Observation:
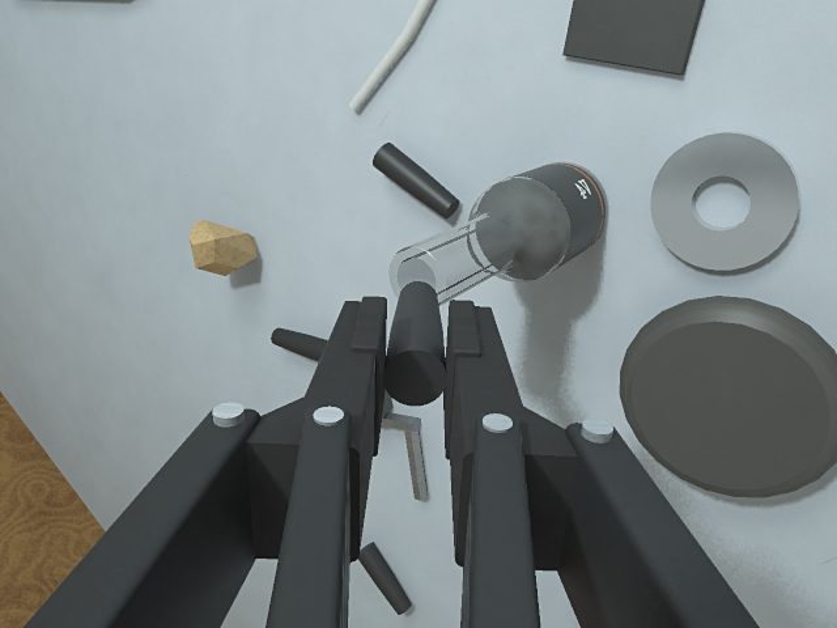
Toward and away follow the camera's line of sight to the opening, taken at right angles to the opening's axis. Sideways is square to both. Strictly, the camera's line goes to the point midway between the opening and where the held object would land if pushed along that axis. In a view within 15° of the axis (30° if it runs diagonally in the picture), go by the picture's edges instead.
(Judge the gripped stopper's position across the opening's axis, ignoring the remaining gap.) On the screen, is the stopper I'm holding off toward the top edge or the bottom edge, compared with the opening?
bottom
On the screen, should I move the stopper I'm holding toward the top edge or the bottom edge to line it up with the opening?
top
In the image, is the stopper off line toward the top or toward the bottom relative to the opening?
Toward the bottom
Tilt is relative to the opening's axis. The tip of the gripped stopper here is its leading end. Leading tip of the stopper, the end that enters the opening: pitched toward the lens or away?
Away
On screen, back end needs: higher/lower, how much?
Higher, 18.8°
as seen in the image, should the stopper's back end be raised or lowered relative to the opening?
it should be raised.
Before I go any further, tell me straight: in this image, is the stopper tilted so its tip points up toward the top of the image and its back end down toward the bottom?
Yes
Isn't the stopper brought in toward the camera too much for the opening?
Yes
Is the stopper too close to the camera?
Yes.
